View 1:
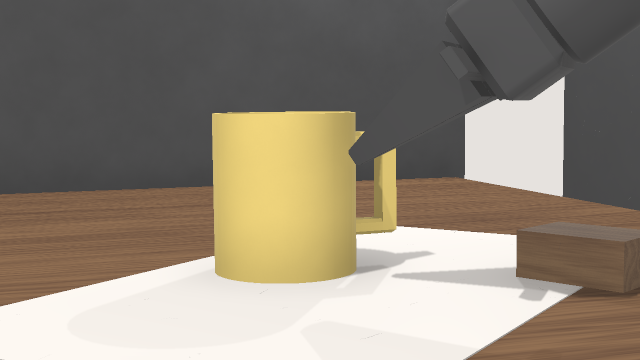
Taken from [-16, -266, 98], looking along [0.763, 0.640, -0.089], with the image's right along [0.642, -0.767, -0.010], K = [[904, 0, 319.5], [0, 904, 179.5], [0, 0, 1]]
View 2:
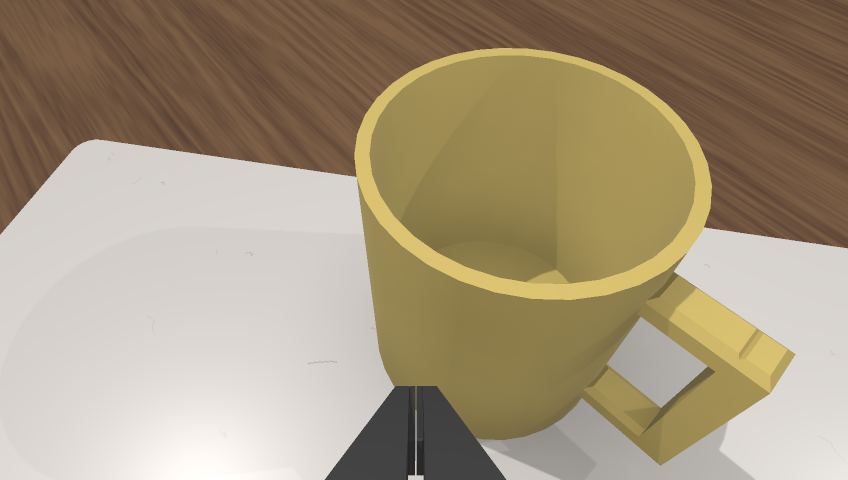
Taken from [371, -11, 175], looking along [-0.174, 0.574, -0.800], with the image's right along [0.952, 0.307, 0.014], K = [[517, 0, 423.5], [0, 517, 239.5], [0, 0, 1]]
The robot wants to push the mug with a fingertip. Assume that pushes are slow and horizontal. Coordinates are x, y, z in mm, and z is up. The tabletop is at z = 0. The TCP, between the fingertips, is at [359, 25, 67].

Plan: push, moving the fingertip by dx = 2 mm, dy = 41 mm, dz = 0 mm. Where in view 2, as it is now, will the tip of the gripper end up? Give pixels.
[474, 254]

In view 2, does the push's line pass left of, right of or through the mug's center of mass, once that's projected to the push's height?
Left of it

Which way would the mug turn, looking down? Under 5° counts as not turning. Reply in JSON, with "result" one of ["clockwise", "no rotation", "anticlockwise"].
{"result": "clockwise"}
